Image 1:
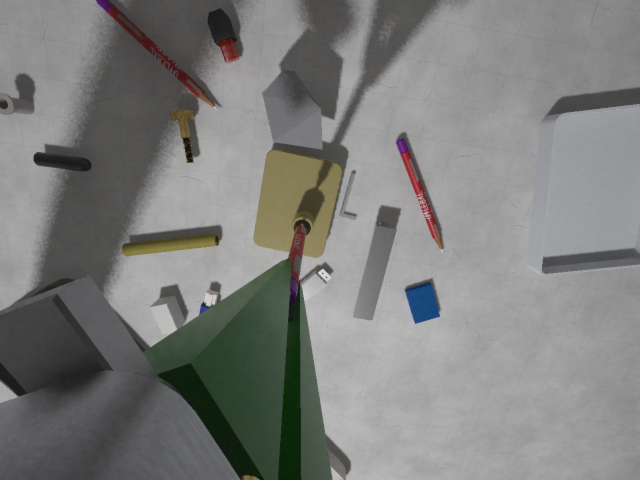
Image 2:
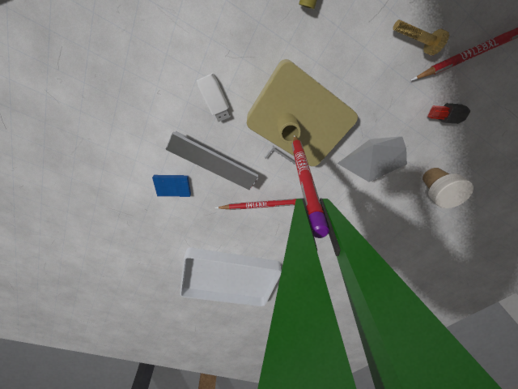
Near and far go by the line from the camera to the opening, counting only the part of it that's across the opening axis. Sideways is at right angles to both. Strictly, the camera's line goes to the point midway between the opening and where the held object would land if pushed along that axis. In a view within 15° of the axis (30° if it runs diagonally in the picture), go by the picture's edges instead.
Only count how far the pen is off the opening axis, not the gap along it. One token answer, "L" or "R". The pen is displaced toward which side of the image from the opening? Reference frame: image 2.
R
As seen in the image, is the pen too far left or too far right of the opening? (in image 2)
Too far right
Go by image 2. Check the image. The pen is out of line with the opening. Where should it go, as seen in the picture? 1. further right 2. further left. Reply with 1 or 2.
2
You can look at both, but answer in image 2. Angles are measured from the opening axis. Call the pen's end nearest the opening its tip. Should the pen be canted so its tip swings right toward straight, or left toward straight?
Left
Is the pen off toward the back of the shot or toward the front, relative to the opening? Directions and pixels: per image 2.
Toward the back
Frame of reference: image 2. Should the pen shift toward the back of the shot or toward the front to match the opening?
Toward the front
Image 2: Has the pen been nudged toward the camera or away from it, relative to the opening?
Away from it
